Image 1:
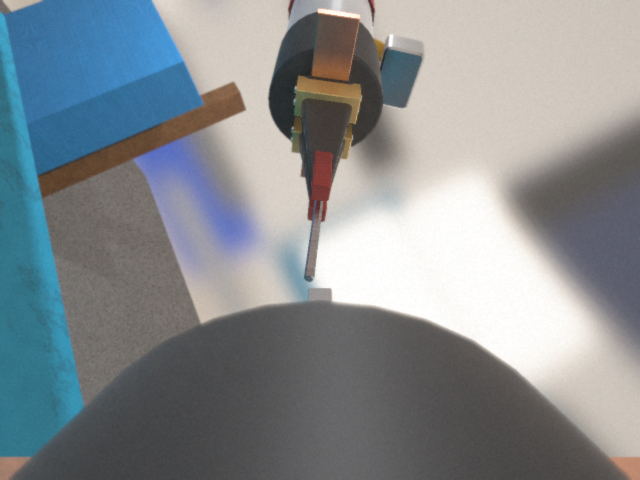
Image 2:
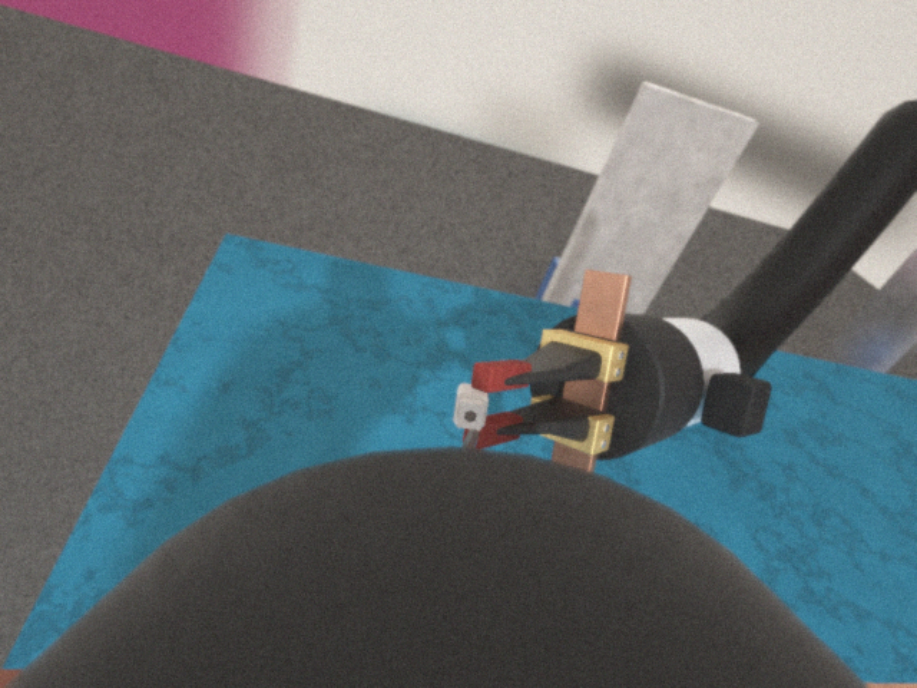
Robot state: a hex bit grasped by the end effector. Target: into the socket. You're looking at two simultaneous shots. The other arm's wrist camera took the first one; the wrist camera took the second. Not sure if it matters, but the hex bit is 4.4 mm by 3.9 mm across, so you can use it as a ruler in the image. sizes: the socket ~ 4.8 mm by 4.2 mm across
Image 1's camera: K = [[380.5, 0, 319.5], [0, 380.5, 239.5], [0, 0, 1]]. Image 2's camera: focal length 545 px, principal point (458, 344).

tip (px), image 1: (308, 279)
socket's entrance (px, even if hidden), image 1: (320, 294)
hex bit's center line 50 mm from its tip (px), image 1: (318, 204)
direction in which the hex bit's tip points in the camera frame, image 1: [-0.08, 0.68, -0.73]
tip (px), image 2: (473, 434)
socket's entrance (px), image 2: (470, 416)
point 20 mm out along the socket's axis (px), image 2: (468, 434)
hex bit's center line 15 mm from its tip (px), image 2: (469, 445)
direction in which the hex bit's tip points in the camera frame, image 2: [0.12, -0.07, 0.99]
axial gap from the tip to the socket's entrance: 6 mm
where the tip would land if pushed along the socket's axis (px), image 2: (473, 429)
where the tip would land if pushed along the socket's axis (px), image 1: (308, 291)
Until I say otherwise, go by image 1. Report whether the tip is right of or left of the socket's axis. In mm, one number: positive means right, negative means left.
-5
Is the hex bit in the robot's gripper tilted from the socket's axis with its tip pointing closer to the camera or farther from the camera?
closer
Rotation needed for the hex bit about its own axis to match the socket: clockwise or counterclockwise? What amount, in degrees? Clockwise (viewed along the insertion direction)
Can't tell exactly from this view: somewhere between 22.0° clockwise and 6.0° counterclockwise. A closer look or another angle would help.
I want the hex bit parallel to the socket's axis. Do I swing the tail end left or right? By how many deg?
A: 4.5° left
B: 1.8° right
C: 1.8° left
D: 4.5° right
A
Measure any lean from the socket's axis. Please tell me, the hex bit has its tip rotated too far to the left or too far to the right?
Too far to the left.
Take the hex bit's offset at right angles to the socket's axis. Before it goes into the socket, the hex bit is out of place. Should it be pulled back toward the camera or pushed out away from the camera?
Pushed out
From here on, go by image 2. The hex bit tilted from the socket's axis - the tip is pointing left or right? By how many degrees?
right, 4.8°
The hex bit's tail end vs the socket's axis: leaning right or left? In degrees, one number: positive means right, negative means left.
-4.8
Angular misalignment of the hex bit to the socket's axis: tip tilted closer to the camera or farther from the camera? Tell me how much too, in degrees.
farther, 4.8°
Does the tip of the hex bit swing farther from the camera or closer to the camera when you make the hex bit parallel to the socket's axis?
closer
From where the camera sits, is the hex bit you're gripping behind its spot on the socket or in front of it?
Behind
